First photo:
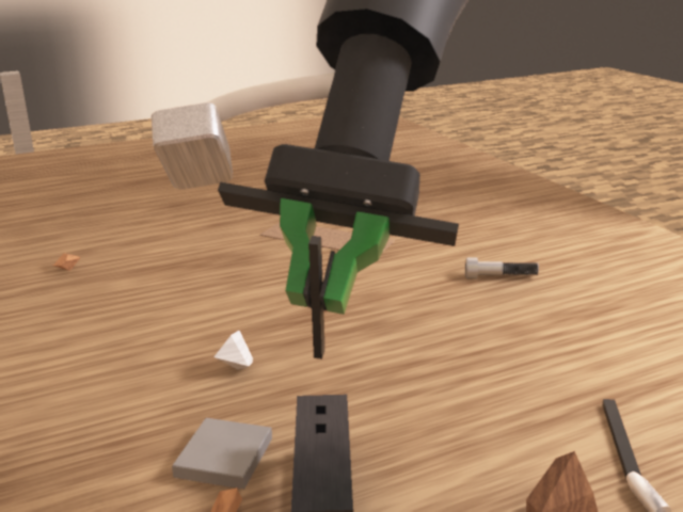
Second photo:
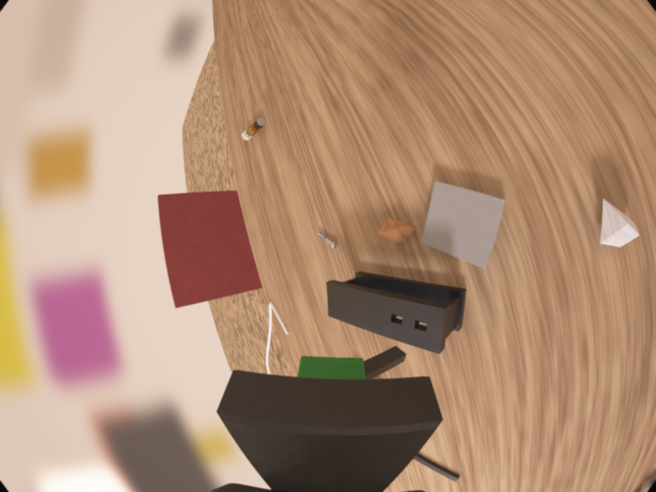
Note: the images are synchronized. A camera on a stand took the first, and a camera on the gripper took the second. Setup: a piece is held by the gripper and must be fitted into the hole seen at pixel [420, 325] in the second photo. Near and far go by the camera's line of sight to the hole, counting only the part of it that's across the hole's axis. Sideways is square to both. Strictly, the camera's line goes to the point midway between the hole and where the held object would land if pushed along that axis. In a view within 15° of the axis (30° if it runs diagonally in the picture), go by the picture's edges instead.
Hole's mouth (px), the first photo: x=320, y=409
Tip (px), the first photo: x=319, y=354
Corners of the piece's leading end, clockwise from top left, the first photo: x=316, y=349, x=325, y=350, x=322, y=359, x=313, y=358
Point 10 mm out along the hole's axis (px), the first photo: x=320, y=394
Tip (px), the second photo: x=400, y=353
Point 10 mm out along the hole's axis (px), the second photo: x=412, y=332
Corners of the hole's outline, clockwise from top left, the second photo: x=414, y=319, x=426, y=322, x=426, y=331, x=413, y=328
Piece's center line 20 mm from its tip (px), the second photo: x=368, y=369
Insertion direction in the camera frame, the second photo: [0.73, -0.13, 0.67]
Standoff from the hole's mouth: 32.3 mm
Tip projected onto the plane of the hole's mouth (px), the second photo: x=429, y=328
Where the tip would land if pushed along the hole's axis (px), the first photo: x=320, y=403
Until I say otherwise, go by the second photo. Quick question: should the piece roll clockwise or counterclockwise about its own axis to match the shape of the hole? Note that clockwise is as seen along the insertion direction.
Counterclockwise
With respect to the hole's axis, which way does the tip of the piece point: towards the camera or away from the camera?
Towards
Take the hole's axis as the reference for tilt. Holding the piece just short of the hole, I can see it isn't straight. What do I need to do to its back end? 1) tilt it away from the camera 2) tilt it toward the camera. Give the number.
2
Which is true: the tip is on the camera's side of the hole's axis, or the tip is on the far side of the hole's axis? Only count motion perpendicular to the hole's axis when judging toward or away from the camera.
Camera's side
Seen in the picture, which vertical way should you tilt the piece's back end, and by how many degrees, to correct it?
Down, 8°
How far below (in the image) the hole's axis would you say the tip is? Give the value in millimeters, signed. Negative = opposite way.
4.7
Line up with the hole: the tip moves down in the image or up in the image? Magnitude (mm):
Up, 4.7 mm
